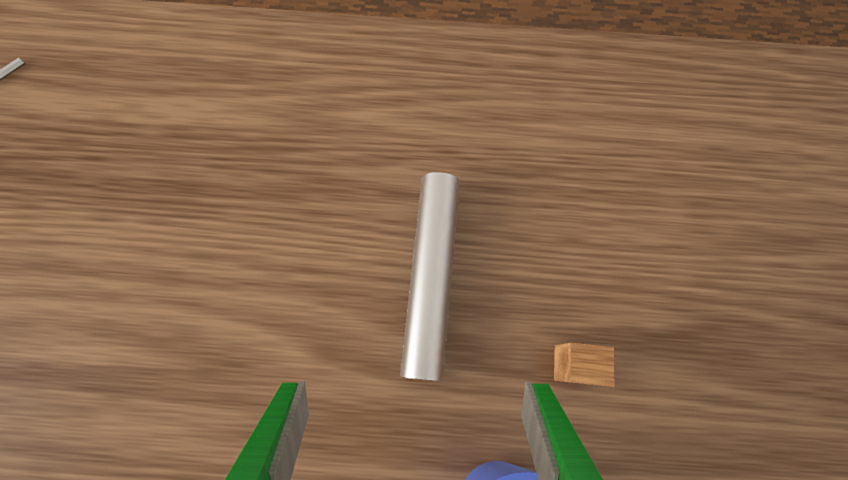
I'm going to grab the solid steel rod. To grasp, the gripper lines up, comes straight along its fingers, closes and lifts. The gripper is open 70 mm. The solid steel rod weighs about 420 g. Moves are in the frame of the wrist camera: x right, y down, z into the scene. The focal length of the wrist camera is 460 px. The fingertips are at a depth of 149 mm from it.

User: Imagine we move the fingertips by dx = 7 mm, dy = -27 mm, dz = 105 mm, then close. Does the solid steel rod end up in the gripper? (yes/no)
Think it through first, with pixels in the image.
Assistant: Open fingertips: (367, 282) and (494, 283)
Their height above the table: 28 mm
Way in: clear.
The fingers overlap it by 1 mm from their tips.
They meet a corner or a slope.
That's too steep for friction to hold.
Answer: no
